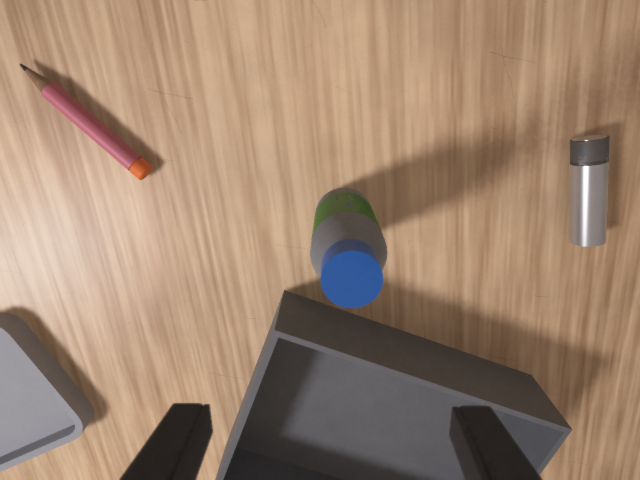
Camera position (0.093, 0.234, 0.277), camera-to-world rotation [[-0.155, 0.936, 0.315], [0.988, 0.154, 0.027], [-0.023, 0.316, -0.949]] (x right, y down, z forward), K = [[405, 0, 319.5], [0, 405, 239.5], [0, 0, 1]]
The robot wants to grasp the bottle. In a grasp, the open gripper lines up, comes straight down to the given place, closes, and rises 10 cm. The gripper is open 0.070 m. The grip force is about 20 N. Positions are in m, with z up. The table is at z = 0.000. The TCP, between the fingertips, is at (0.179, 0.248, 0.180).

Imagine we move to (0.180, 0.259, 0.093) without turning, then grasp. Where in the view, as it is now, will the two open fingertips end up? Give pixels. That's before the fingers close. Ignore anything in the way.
(282, 294) and (422, 294)

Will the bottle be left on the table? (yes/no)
yes
